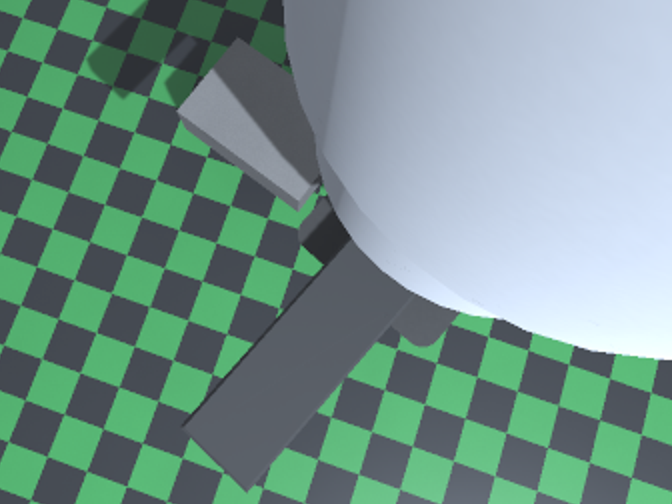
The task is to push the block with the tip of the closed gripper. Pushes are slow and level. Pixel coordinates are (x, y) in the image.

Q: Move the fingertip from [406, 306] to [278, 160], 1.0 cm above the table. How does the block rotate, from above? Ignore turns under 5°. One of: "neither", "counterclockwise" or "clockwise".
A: clockwise
